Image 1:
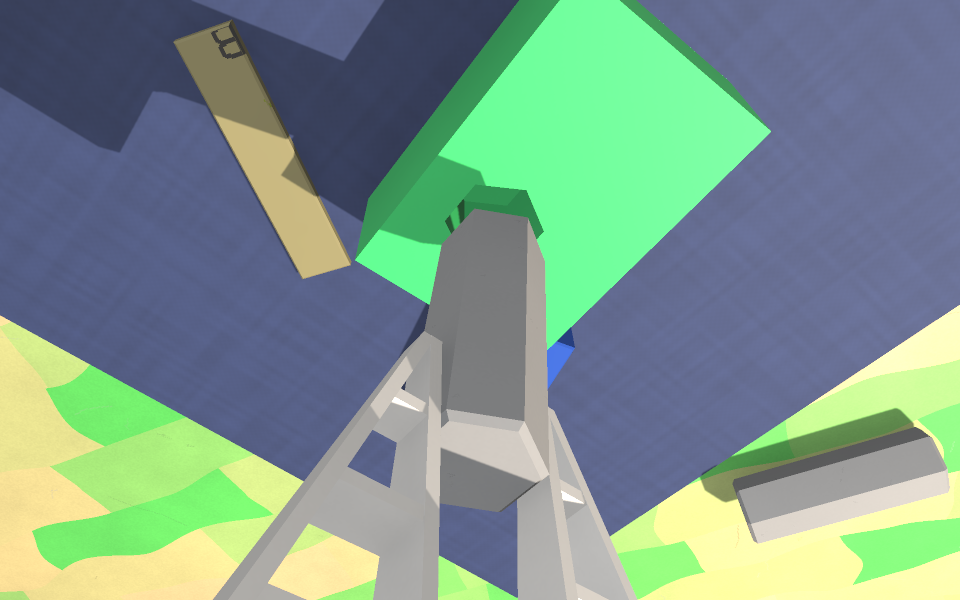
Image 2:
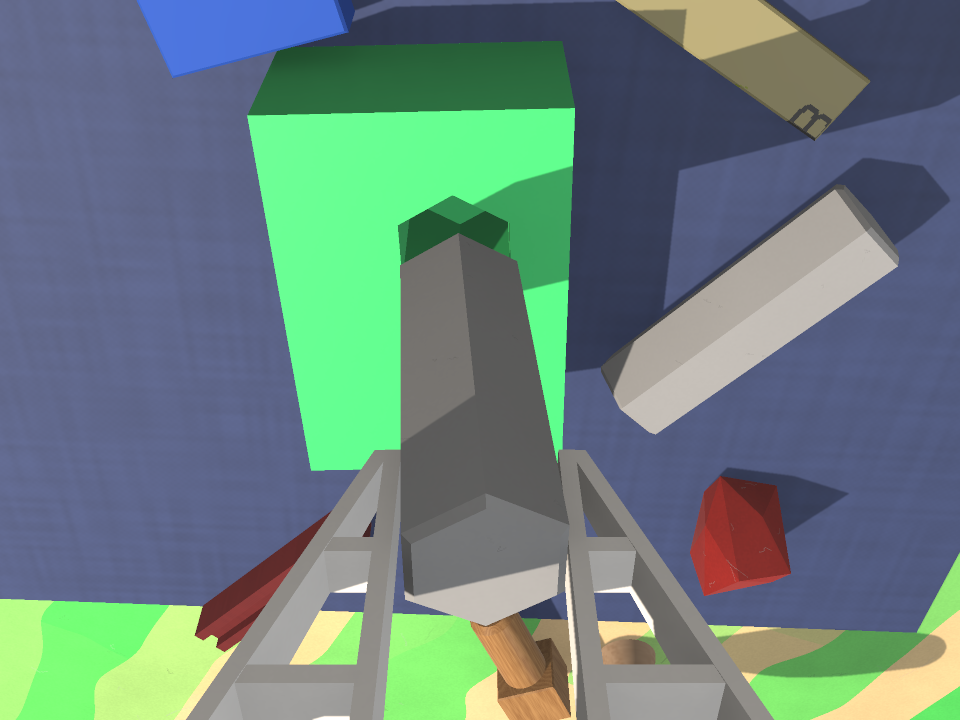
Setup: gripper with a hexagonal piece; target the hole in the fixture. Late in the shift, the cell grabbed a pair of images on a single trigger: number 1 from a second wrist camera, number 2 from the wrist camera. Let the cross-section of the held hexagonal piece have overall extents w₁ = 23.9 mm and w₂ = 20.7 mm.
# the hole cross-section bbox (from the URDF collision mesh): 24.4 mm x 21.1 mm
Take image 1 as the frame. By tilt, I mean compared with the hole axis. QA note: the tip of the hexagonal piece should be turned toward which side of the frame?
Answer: Left
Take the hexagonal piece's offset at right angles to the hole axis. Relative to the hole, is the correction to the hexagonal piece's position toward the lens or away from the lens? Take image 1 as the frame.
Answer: Away from the lens
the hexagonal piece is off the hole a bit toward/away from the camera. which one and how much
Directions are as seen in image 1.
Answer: toward, 0.8 mm
